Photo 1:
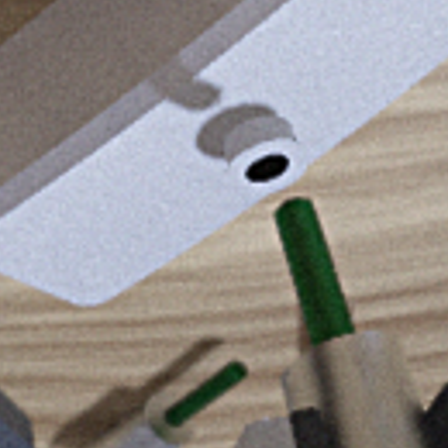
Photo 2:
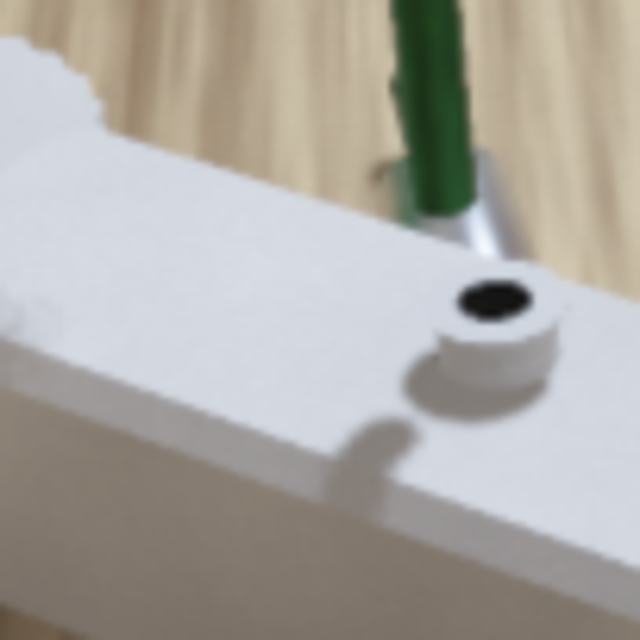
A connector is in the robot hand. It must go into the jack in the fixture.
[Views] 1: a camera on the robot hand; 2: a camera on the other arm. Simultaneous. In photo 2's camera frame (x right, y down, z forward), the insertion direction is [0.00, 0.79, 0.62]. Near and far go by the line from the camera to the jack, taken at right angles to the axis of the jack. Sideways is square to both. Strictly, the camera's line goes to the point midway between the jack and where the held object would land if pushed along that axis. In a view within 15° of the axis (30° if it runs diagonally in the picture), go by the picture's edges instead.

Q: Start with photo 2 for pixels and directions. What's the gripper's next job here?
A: Move the connector 2.4 mm right. Then slide it straight in.
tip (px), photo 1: (292, 206)
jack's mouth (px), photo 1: (267, 168)
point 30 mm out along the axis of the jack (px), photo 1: (350, 427)
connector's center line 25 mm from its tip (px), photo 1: (361, 433)
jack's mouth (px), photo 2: (494, 301)
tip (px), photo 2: (444, 207)
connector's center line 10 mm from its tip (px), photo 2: (430, 58)
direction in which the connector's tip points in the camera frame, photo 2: [0.00, 0.78, 0.63]
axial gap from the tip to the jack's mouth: 6.9 mm
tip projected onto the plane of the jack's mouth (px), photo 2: (453, 304)
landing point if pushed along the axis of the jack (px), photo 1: (273, 152)
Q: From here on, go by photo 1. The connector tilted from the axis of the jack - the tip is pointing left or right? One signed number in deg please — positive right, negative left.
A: 0.8
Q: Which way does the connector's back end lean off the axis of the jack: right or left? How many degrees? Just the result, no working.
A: left, 0.8 degrees
